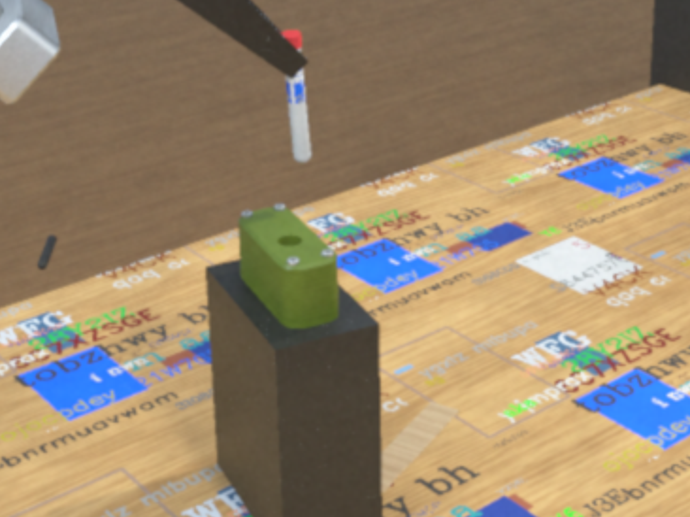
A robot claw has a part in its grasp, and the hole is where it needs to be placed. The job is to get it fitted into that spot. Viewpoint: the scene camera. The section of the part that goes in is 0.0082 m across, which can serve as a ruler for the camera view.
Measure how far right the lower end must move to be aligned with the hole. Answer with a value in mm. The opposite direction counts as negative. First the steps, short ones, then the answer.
Lower end at (303, 161), hole at (289, 240)
Gap along the axis ≈ 23.4 mm
Pushed straight in, it lands at (304, 205)
Its miss has a component of 16.0 px right
Scale that way ≈ 2.09 px/mm
Offset = 16.0 / 2.09 = 7.7 mm
So: -7.7
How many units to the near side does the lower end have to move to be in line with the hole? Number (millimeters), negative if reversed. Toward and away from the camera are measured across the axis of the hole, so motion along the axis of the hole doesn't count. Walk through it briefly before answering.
Lower end at (303, 161), hole at (289, 240)
Gap along the axis ≈ 23.4 mm
Pushed straight in, it lands at (304, 205)
Its miss has a component of 34.2 px to the far side
Scale that way ≈ 0.89 px/mm
Offset = 34.2 / 0.89 = 38.4 mm
So: 38.4
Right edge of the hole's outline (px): (302, 240)
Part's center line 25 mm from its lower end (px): (298, 115)
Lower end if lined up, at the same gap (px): (288, 194)
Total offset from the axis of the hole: 39.2 mm
